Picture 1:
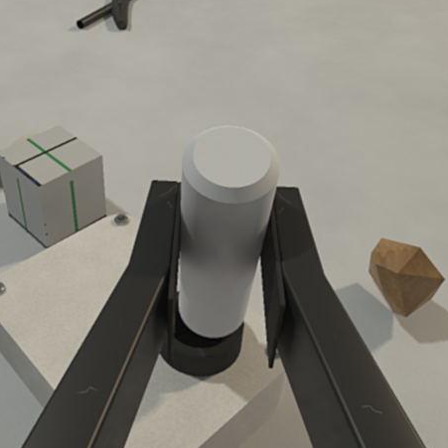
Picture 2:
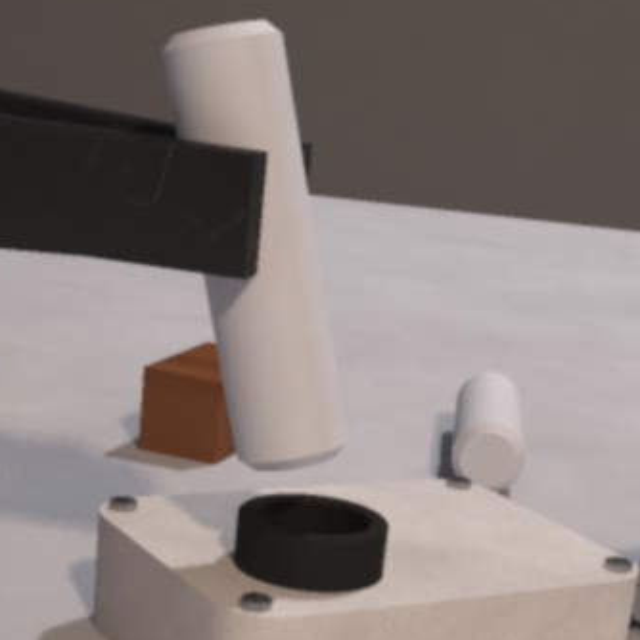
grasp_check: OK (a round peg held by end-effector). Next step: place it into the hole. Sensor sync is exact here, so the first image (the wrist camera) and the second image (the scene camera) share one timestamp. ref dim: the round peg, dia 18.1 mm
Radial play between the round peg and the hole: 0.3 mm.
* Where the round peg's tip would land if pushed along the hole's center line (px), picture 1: [210, 330]
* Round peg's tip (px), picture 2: [294, 460]
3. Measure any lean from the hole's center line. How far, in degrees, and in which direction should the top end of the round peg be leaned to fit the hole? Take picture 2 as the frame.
16° to the right
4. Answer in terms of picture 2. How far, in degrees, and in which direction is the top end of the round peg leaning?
16° to the left
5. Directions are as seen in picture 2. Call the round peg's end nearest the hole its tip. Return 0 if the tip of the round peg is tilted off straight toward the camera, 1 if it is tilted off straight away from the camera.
0
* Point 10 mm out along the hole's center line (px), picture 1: [201, 295]
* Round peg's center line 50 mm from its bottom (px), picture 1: [225, 204]
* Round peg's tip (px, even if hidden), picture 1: [212, 307]
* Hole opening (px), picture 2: [313, 515]
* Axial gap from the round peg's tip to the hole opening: 9.5 mm
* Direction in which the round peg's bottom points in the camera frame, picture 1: [0.00, 0.61, 0.79]
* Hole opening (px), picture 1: [200, 319]
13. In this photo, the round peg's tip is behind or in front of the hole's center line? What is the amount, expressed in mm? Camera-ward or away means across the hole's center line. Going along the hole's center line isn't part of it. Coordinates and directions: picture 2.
In front, 2.0 mm
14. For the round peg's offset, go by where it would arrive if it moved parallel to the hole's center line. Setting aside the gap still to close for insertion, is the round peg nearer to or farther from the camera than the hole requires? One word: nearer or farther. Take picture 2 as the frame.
nearer
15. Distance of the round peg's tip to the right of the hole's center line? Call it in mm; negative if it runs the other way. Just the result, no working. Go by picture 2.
-4.0
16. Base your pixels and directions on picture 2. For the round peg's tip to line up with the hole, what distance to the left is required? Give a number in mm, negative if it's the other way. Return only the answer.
-4.0
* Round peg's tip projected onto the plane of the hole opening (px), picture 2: [288, 516]
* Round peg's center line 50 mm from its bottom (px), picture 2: [238, 138]
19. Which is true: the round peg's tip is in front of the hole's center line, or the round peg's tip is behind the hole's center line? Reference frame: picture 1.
In front
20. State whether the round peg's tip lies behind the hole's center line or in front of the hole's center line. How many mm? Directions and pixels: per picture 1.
In front, 3.3 mm
